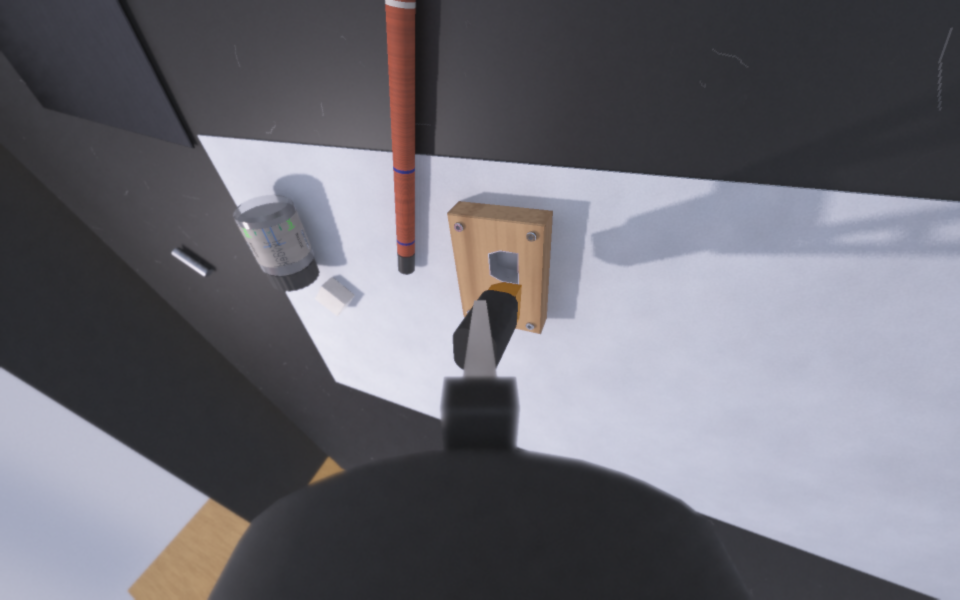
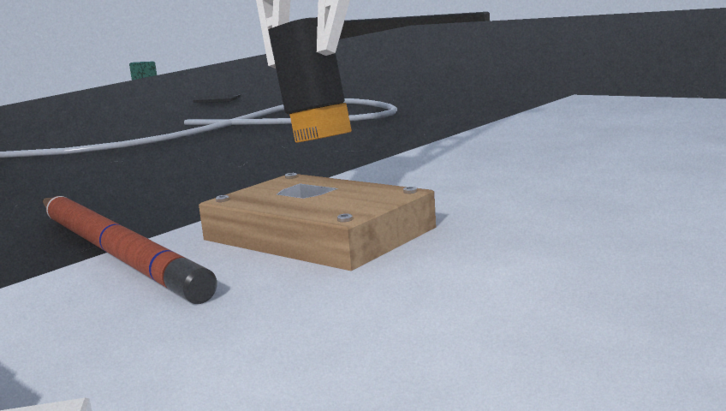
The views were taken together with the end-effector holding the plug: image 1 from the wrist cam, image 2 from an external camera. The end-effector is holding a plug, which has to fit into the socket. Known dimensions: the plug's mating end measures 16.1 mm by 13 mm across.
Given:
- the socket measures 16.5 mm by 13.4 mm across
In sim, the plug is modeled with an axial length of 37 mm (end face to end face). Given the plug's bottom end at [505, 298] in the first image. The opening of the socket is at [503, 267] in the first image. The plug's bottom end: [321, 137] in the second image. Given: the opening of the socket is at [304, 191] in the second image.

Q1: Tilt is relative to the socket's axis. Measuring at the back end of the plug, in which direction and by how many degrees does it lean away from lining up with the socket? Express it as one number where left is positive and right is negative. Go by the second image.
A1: +6°
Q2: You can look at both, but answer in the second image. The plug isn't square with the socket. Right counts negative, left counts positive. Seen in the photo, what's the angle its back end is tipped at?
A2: 6°
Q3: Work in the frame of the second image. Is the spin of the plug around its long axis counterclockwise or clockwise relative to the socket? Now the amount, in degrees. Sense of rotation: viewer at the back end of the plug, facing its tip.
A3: clockwise, 1°
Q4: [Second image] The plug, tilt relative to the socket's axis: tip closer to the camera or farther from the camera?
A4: closer
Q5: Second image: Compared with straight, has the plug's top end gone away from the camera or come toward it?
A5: Away
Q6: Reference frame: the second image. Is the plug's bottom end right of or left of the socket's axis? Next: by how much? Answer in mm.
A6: right, 7 mm
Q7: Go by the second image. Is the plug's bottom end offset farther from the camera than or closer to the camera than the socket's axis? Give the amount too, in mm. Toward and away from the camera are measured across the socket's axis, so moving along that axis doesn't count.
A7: farther, 3 mm
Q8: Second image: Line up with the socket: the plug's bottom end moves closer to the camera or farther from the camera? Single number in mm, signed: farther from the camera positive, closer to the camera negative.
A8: -3
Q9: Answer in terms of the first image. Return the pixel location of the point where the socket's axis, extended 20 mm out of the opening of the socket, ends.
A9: [487, 294]
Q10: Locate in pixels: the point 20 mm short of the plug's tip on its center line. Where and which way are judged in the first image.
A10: [490, 324]
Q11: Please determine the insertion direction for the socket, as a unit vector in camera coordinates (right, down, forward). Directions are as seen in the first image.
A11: [0.38, -0.63, 0.68]
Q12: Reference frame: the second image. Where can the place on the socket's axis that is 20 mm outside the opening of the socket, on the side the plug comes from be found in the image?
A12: [298, 131]
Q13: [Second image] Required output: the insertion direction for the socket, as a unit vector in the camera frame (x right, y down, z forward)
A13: [0.07, 0.96, 0.27]
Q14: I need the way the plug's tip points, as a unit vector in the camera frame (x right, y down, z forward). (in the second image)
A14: [0.19, 0.97, 0.11]
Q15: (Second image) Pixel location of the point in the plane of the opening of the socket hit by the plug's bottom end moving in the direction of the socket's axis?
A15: [325, 187]
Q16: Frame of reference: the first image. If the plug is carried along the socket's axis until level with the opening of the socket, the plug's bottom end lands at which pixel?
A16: [518, 275]
